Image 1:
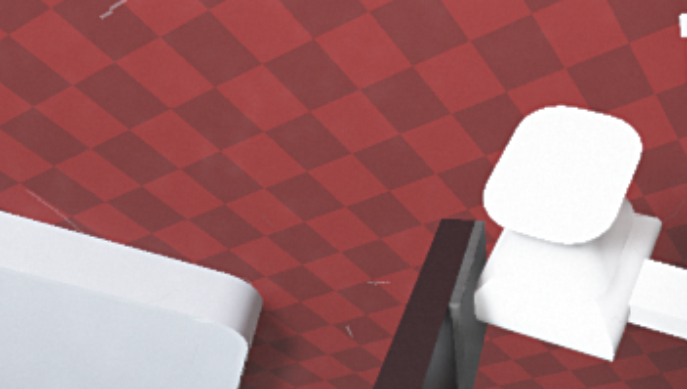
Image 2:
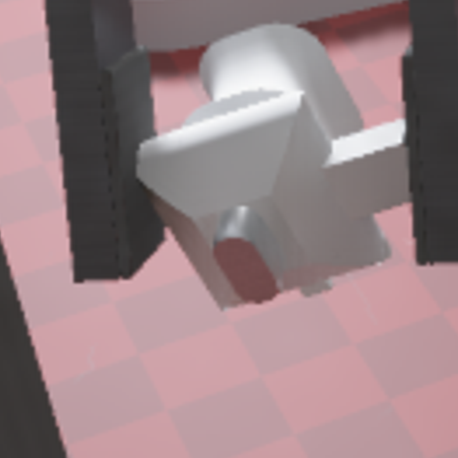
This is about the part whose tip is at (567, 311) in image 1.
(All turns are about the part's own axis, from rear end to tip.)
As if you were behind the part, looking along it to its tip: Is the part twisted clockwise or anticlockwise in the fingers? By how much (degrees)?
clockwise, 17.5°
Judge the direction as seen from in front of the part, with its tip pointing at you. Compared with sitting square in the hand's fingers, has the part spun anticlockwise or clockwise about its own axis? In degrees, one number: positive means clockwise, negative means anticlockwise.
-17.5
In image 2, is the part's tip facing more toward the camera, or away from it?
toward
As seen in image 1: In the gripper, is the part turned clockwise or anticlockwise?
clockwise
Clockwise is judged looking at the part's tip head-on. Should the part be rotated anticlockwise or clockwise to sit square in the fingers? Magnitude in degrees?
clockwise, 17.5°
